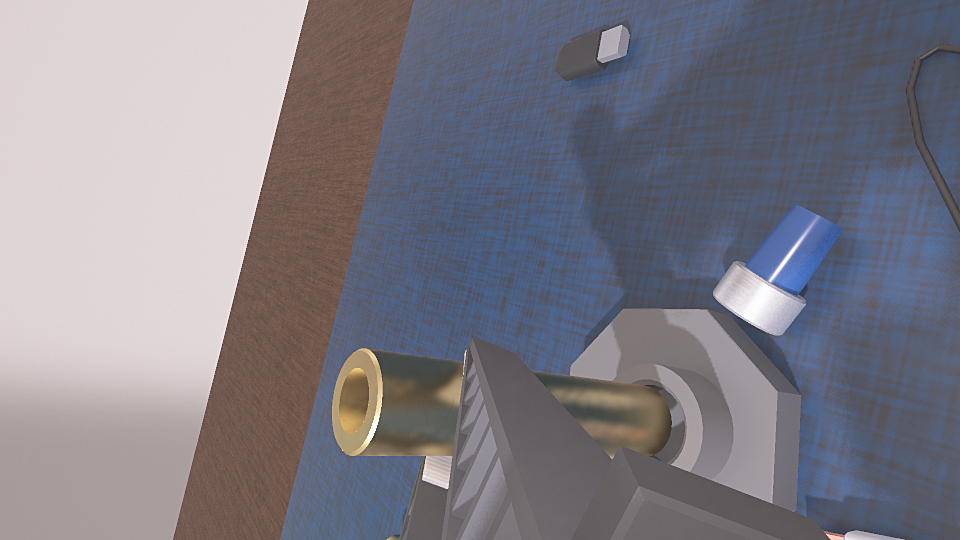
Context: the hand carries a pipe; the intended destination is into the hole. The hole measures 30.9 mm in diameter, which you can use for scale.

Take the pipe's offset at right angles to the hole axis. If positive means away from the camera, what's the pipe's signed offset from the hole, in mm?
+2 mm
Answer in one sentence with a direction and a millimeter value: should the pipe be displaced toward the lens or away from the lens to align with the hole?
It should be displaced 2 mm toward the lens.
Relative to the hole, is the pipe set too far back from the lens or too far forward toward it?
Too far back from the lens, 2 mm.
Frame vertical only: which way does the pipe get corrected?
Toward the bottom
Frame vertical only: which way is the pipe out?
Toward the top
